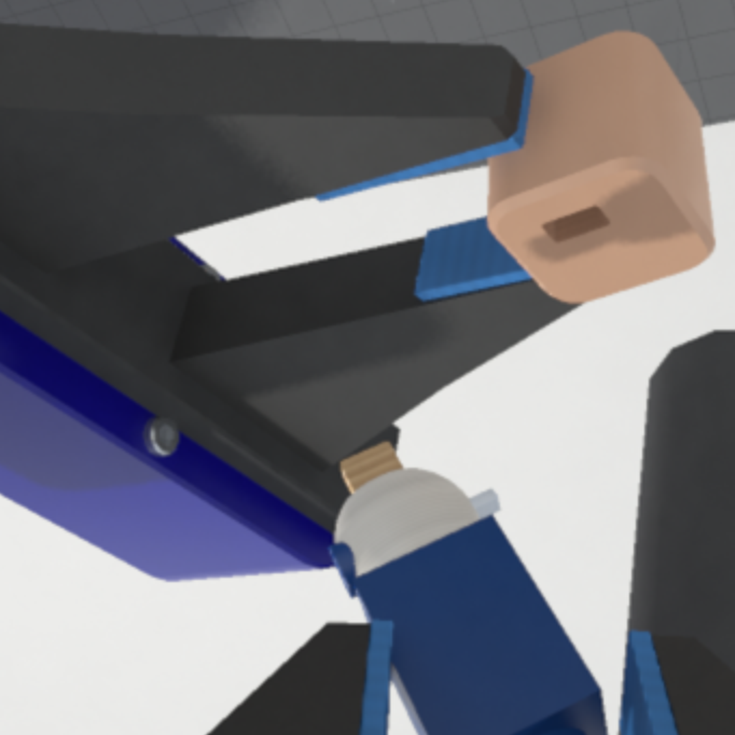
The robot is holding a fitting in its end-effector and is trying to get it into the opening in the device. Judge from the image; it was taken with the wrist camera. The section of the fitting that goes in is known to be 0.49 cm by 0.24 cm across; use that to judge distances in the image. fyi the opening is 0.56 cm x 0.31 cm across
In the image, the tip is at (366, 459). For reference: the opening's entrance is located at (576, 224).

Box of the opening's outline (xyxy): [539, 204, 612, 243]
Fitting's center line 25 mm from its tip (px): (483, 674)
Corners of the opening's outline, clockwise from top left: (539, 224), (597, 204), (612, 224), (555, 243)
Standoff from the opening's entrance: 15.8 mm
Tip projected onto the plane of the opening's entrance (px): (376, 316)
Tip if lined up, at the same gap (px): (582, 375)

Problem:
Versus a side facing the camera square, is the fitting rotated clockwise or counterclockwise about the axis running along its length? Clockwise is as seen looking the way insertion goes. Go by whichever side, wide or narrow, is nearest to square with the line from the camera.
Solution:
Clockwise

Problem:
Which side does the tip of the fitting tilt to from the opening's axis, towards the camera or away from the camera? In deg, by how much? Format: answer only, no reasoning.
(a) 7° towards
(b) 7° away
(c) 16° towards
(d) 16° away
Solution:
d

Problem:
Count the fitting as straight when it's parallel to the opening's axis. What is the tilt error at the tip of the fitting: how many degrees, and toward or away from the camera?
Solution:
16° away from the camera

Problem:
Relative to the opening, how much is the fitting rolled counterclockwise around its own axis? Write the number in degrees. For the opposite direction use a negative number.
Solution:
-25

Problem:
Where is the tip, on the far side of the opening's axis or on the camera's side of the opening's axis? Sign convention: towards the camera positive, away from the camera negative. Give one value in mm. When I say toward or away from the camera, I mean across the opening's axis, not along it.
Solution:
-14.8

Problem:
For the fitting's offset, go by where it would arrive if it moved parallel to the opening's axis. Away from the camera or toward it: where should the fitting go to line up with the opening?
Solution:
Toward it

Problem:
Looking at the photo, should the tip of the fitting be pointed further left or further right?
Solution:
It should be pointed further right.

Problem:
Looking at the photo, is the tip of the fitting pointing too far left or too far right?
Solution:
It's pointing too far left.
